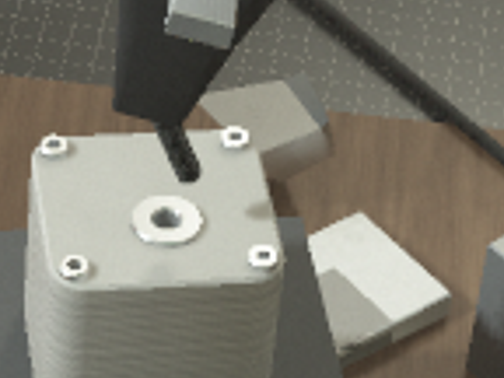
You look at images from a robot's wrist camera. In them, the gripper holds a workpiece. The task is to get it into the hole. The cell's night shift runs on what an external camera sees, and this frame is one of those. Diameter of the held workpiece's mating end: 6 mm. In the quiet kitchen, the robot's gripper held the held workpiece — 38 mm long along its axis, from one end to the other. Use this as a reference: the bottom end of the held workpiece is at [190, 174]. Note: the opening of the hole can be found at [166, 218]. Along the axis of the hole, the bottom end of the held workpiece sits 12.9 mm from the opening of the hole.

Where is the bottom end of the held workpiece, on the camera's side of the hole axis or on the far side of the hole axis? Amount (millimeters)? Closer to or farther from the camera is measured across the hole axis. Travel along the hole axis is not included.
1.0 mm to the far side

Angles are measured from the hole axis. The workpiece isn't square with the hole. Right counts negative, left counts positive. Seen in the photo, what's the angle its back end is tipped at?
20°

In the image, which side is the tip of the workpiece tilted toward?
Right
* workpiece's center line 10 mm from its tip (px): [177, 146]
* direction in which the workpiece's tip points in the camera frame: [0.31, 0.68, 0.67]
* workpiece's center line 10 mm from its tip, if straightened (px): [193, 141]
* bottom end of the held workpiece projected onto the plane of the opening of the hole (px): [185, 217]
